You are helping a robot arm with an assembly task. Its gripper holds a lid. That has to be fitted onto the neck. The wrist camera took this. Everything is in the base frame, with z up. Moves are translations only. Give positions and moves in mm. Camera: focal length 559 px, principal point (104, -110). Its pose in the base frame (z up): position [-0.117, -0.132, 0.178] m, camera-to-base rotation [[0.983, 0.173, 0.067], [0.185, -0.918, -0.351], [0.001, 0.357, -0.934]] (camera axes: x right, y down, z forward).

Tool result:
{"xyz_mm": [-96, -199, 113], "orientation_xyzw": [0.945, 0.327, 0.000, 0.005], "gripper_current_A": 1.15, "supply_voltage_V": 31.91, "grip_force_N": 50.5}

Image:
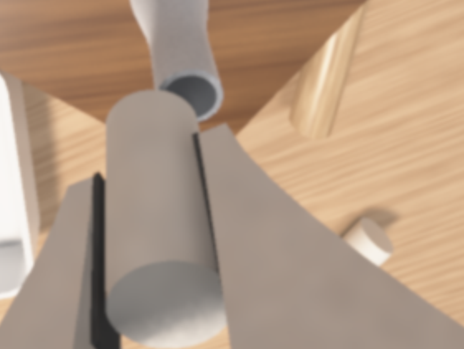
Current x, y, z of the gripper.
[-96, -199, 113]
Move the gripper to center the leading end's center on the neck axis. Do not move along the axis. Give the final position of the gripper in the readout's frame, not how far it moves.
[-90, -193, 113]
